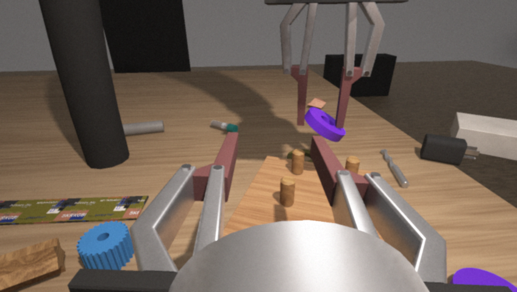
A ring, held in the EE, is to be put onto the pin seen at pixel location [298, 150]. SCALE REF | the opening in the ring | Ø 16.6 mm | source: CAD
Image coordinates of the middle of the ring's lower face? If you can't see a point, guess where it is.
(322, 127)
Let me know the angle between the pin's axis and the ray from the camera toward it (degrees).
62°
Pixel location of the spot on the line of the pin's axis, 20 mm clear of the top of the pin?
(299, 134)
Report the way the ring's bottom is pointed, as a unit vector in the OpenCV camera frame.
[-0.49, 0.73, 0.48]
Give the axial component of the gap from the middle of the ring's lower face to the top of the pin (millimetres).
30.1 mm
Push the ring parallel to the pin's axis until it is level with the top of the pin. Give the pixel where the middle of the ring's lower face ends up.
(319, 152)
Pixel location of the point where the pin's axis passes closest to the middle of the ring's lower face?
(300, 126)
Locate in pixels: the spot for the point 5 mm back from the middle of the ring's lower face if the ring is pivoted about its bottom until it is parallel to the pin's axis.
(322, 123)
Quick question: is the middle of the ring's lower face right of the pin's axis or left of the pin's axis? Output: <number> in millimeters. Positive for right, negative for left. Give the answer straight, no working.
22.8
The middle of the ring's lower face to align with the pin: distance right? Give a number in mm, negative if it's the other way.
-22.8
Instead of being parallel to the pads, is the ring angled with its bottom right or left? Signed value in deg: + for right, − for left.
-30
